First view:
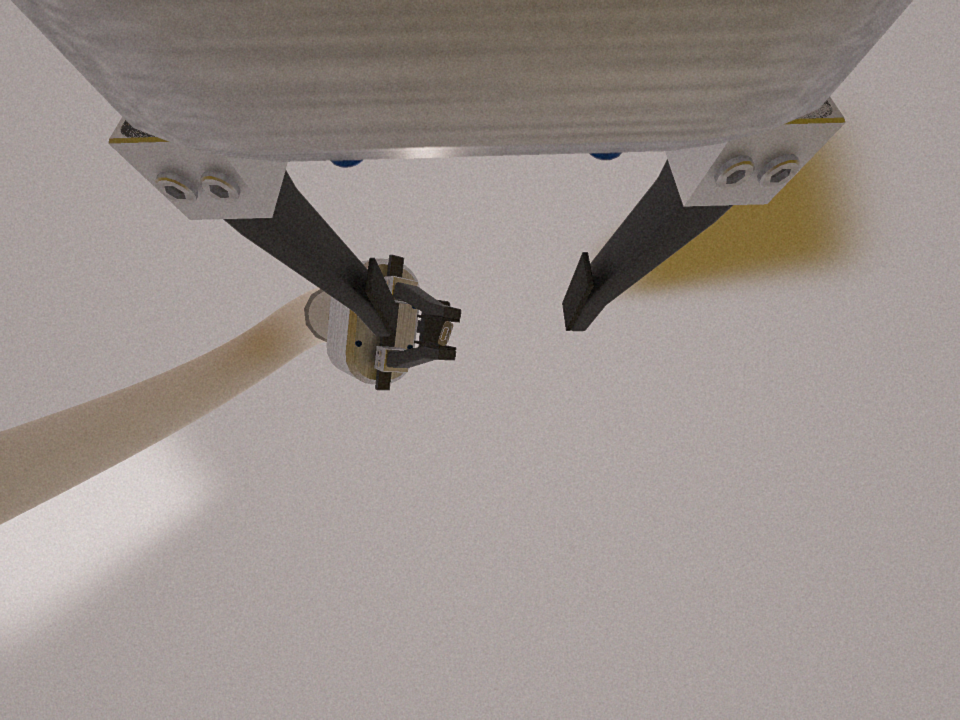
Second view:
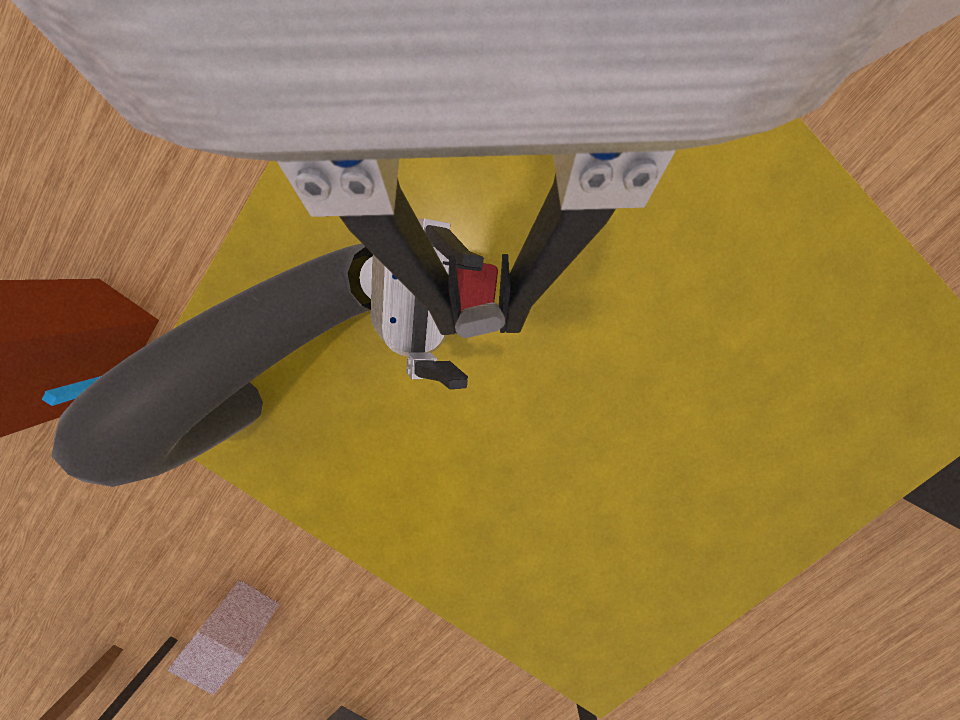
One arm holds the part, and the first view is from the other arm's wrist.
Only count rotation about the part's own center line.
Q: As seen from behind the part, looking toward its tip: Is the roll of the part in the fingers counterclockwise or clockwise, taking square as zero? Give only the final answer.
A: Counterclockwise
